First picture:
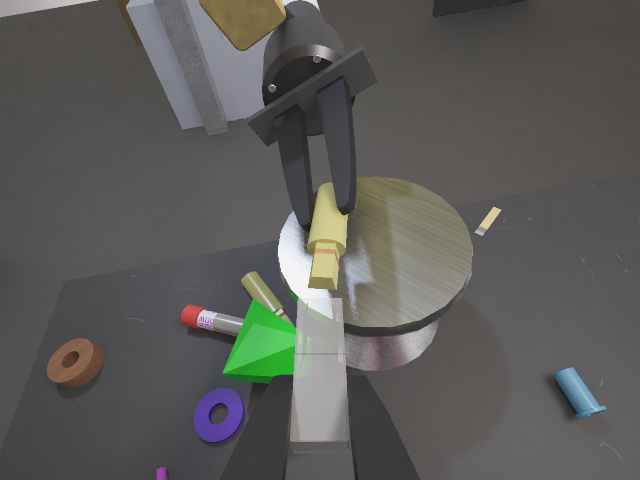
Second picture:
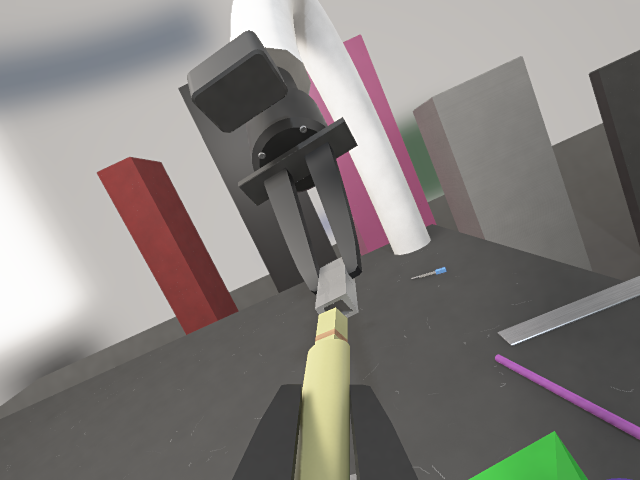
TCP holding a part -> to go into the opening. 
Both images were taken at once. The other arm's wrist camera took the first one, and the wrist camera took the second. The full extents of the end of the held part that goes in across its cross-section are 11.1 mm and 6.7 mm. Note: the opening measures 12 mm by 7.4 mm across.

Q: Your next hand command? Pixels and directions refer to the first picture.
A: Tilt the part's back end 5° left and 5° toward the camera, pivoting on its tip. Move the part 0.7 mm left and 2.9 mm away from the camera. Then slide it straight in.
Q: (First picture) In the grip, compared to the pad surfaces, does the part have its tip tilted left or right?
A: Left
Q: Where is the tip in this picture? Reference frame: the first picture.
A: (321, 283)
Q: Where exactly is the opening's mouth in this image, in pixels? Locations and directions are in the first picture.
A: (320, 307)
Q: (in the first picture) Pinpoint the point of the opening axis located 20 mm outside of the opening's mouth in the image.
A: (320, 265)
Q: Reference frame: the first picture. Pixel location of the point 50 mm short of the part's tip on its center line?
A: (331, 208)
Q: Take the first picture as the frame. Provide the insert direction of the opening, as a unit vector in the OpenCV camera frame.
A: [0.00, 0.70, -0.72]
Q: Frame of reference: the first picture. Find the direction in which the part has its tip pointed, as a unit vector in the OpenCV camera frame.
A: [-0.09, 0.62, -0.78]
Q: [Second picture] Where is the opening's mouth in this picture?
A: (336, 310)
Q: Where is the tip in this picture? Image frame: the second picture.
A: (331, 316)
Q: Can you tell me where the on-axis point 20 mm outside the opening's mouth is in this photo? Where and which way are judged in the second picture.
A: (336, 337)
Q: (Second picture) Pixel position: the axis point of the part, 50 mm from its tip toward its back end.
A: (322, 431)
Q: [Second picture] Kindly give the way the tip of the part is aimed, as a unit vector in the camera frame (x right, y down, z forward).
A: [0.08, -0.43, 0.90]
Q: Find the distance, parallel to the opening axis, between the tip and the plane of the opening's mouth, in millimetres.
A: 8.5 mm
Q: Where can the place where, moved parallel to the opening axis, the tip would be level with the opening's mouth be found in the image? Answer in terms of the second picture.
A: (331, 306)
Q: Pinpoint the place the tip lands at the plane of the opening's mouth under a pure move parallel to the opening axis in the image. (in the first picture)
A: (322, 302)
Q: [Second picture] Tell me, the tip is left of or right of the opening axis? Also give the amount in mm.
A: Left, 2.1 mm
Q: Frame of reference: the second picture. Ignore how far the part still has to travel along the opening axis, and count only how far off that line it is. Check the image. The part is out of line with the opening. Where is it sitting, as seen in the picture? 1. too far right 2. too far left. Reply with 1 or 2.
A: 2
